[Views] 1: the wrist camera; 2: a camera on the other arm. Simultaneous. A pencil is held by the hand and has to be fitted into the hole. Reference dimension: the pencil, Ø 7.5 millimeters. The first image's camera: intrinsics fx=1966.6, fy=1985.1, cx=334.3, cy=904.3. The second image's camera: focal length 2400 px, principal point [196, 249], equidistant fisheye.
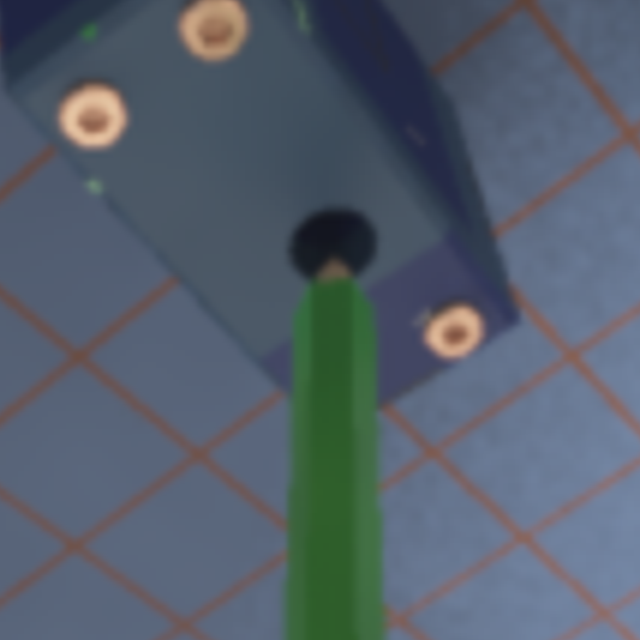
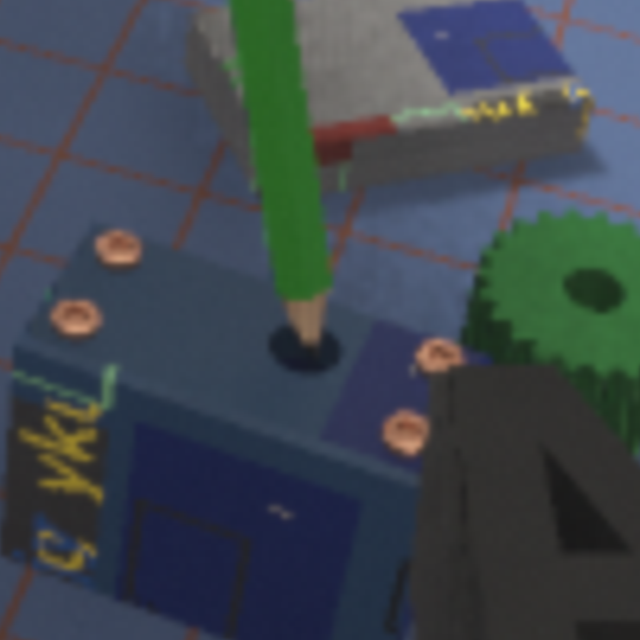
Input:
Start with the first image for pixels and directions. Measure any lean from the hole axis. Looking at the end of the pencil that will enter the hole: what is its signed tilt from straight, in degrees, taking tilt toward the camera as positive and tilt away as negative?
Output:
-14°
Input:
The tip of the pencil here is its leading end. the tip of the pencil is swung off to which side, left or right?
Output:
right
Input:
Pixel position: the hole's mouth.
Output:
[333, 247]
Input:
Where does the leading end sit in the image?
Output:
[334, 260]
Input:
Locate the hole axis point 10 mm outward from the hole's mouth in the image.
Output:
[349, 313]
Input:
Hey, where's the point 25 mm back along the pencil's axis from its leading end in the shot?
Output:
[334, 386]
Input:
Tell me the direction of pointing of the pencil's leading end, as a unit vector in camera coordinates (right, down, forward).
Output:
[0.00, -0.68, 0.74]
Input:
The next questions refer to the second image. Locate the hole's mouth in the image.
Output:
[305, 348]
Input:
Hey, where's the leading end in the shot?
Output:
[313, 353]
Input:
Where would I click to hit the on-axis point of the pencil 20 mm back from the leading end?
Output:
[293, 220]
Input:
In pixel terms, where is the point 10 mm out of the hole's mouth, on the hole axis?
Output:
[316, 287]
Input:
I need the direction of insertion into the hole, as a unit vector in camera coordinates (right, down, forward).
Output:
[-0.10, 0.73, 0.68]
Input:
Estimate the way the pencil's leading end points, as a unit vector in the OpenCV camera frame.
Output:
[0.14, 0.78, 0.61]
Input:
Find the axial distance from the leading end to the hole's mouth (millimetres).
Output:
0 mm
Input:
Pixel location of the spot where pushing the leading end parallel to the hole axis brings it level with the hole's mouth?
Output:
[312, 355]
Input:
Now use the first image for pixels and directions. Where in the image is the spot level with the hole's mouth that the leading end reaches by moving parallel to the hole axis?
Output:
[334, 259]
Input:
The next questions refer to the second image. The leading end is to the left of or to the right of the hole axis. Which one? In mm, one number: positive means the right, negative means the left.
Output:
1
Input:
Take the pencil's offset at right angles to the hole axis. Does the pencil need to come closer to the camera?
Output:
No.
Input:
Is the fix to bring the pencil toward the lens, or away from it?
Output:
Away from the lens, 1 mm.
